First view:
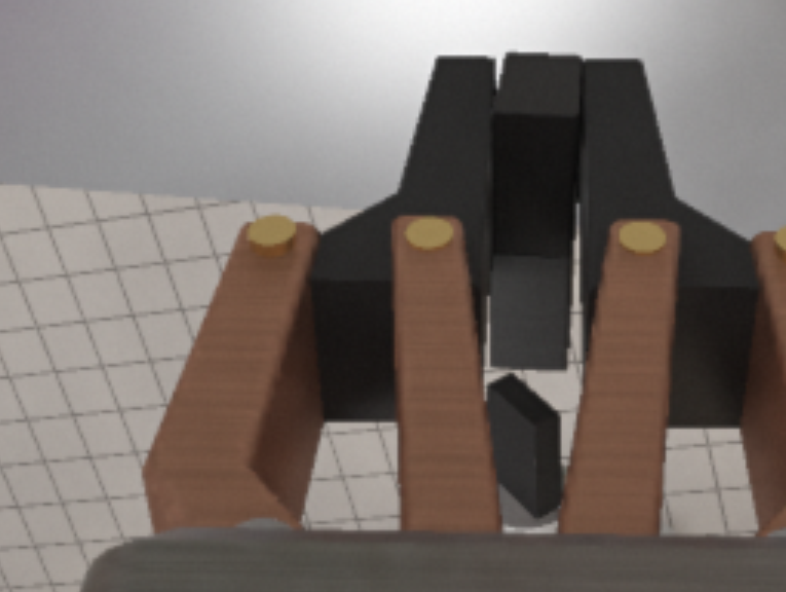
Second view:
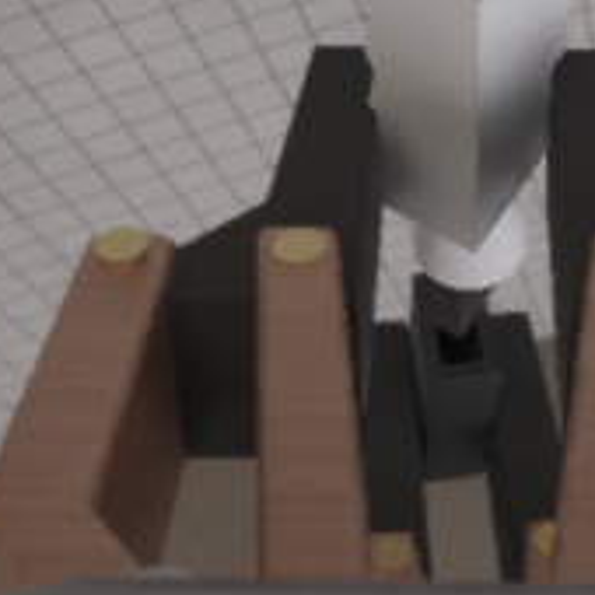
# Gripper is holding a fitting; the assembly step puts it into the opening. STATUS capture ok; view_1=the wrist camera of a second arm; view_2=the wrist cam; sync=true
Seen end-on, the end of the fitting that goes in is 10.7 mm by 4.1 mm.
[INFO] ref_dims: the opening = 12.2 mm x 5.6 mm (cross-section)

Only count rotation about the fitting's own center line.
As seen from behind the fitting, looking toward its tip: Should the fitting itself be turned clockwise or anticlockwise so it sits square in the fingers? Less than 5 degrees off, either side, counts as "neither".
Anticlockwise
